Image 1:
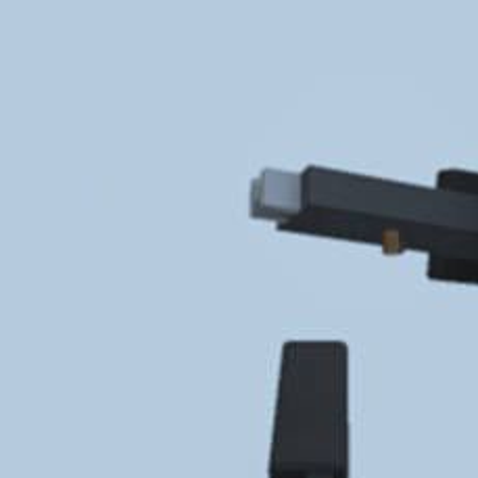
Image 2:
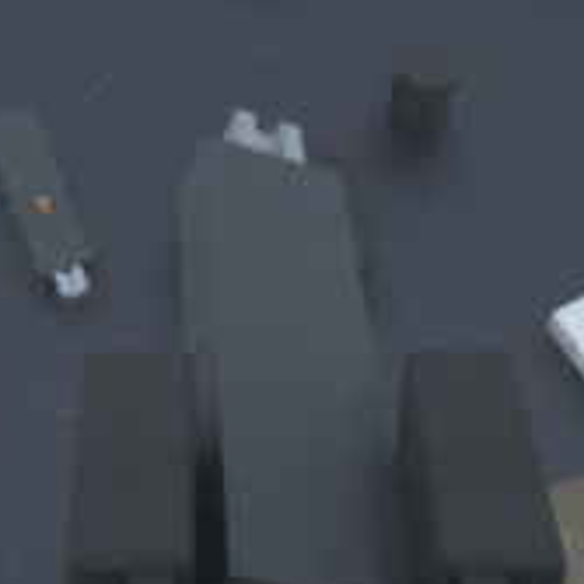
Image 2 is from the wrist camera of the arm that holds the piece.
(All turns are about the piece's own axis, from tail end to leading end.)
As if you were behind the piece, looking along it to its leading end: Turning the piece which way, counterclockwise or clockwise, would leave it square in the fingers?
Counterclockwise
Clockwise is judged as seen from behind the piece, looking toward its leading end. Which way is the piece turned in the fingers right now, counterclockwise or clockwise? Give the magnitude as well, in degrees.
20° clockwise
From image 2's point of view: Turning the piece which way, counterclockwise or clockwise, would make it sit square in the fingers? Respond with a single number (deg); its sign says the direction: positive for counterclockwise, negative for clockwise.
20
